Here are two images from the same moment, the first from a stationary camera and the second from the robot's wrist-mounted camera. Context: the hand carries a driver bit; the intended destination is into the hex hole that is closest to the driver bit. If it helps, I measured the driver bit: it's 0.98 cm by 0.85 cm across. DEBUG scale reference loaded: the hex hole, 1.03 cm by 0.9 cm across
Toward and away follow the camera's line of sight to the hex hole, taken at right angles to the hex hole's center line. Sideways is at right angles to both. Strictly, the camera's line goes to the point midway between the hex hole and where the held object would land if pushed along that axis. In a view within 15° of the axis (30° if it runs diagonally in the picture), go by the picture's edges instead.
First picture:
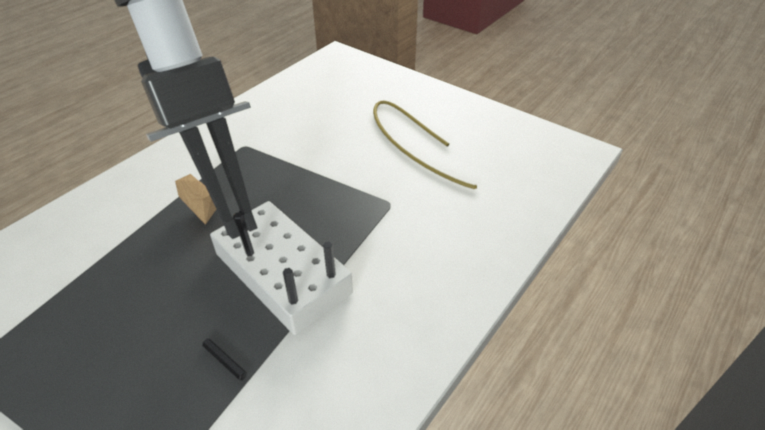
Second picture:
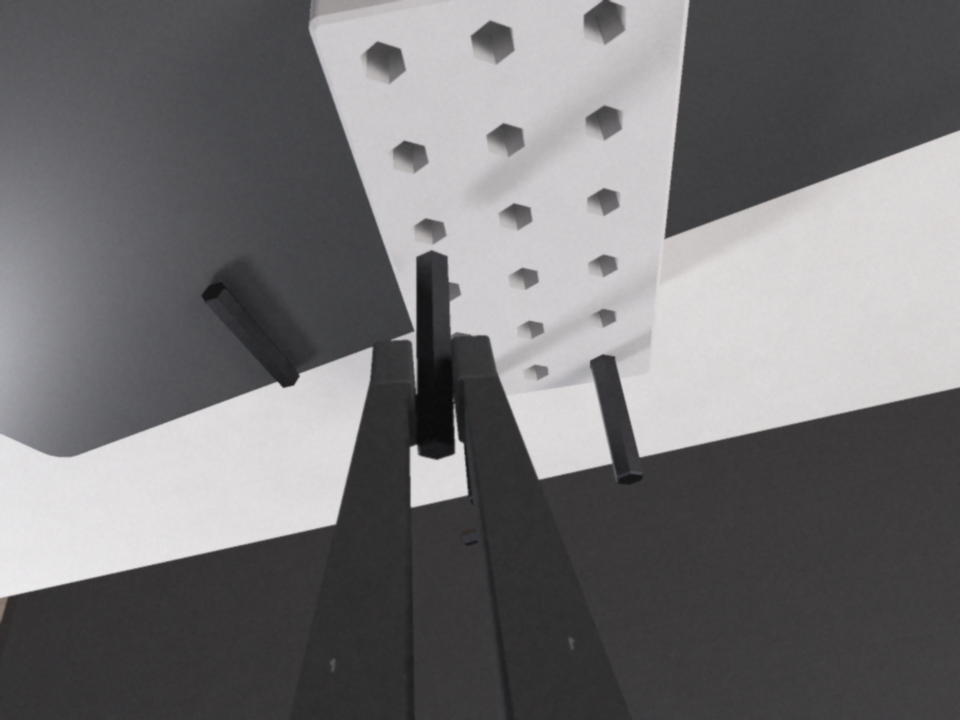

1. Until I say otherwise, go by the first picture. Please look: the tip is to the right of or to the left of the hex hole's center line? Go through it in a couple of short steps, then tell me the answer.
Tip at (250, 253), hex hole at (250, 258)
Gap along the axis ≈ 9.1 mm
Pushed straight in, it lands at (251, 259)
Its miss has a component of 0.7 px right
Scale that way ≈ 0.98 px/mm
Offset = 0.7 / 0.98 = 0.7 mm
Answer: Right
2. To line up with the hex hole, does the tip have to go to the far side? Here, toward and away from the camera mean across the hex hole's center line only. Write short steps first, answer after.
The first picture: tip at (250, 253), hex hole at (250, 258)
The second picture: tip at (432, 261), hex hole at (429, 231)
Let g be the gap along the axis, d the offset away from the first picture's camera, and s the offset to the right in the first picture
s ≈ 0.7 mm
In the first picture it looks 4.8 mm out along the axis: 0.68 g + 0.73 d = 4.8
In the second picture it looks 7.8 mm out along the axis: 0.69 g - 0.7 d + 0.18 s = 7.8
Solving: g = 9.1 mm, d = -1.9 mm
Answer: Yes
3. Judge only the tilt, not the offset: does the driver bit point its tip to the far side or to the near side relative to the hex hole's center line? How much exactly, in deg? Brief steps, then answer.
Tip at (250, 253)
50 mm back along its center line: (239, 220)
If it were straight, that would be at (241, 219)
The difference has a component of 0.2 px to the near side
At about 0.7 px/mm, that's 0.2 / 0.7 = 0.3 mm
Its rear end leans asin(0.3 / 50) = 0° that way
Answer: 0°
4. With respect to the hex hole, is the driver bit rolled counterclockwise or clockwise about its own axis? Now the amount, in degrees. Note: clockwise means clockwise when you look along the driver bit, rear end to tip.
Clockwise, 9°
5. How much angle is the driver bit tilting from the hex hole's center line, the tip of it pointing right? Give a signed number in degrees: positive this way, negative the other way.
2
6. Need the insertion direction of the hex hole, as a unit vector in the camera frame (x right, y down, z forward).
[0.00, 0.71, 0.70]
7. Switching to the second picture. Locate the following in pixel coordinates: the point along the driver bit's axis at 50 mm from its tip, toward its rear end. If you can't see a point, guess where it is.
(435, 421)
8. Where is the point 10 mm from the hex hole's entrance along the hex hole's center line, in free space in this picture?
(431, 258)
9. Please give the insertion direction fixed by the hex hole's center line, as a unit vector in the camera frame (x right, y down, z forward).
[-0.09, -0.81, 0.58]
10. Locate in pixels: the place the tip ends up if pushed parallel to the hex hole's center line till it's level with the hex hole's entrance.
(430, 237)
